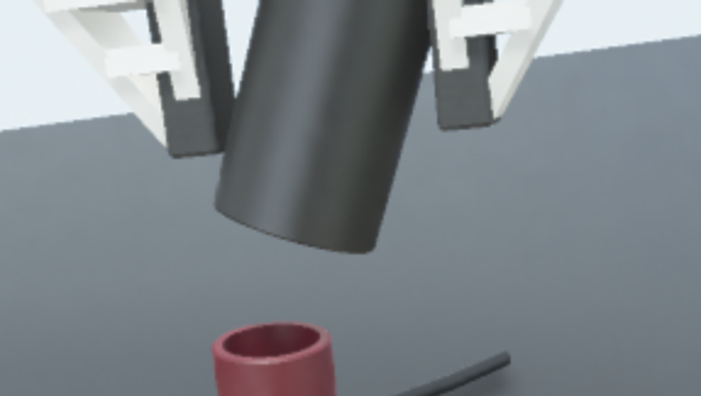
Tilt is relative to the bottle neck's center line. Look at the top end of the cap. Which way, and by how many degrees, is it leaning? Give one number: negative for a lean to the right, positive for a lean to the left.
-20°
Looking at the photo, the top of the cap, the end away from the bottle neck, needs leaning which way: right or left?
left
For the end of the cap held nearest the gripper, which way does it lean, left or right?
right
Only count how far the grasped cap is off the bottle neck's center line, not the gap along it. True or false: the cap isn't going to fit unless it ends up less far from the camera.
True
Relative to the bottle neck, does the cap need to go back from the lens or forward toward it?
Forward toward the lens, 3.8 mm.
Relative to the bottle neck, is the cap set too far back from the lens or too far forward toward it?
Too far back from the lens, 3.8 mm.
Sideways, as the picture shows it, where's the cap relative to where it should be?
Too far right
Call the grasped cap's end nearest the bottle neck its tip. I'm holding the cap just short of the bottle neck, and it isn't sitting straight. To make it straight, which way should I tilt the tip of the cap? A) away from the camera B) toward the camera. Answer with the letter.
A
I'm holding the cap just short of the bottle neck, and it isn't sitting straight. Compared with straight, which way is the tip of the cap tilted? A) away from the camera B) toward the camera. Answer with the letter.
B
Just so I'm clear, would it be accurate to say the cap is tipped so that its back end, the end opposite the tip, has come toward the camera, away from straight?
No
